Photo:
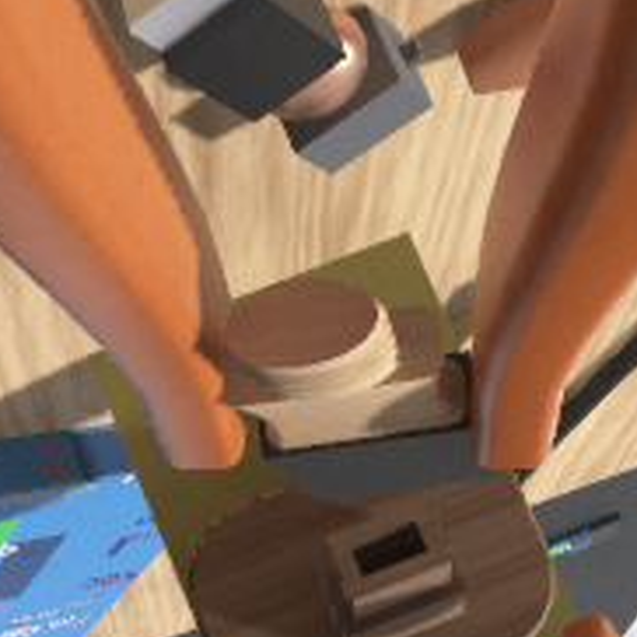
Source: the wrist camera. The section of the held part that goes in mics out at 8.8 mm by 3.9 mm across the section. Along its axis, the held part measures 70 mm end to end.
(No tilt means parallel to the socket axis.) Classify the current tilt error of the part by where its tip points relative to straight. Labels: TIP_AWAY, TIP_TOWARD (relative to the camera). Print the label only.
TIP_AWAY

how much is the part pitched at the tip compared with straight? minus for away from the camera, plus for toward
-9°

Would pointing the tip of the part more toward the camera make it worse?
No

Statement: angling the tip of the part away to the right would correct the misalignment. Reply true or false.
false

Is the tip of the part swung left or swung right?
It's swung right.

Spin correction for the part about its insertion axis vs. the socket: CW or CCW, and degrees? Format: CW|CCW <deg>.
CCW 16

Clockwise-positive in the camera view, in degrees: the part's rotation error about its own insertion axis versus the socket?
16°

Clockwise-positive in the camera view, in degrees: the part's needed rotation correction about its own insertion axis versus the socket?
-16°

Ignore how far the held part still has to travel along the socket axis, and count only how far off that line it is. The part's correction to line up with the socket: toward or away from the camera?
Toward

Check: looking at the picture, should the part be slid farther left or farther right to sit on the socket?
Farther left

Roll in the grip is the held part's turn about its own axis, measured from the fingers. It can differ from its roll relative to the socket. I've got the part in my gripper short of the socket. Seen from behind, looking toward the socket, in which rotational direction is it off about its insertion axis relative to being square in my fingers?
Counter-clockwise
